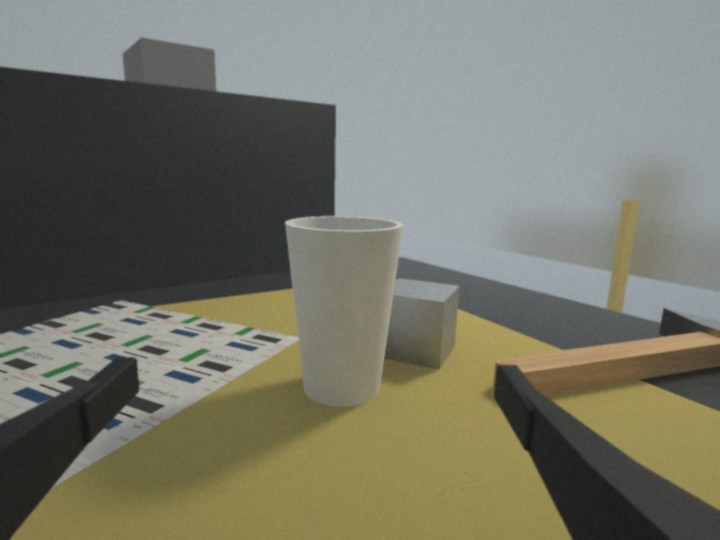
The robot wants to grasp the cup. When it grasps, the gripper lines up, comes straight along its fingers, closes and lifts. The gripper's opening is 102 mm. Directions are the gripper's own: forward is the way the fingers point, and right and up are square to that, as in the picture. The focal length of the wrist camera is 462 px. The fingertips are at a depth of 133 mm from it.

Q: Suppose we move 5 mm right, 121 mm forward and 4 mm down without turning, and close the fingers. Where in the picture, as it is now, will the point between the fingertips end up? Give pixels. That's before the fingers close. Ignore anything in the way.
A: (345, 284)

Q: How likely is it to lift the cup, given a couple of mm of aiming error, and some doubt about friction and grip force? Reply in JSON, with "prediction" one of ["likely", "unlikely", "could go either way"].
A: {"prediction": "unlikely"}

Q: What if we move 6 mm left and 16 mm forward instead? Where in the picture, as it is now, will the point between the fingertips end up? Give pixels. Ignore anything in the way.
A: (304, 355)

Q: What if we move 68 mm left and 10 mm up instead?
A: (74, 339)
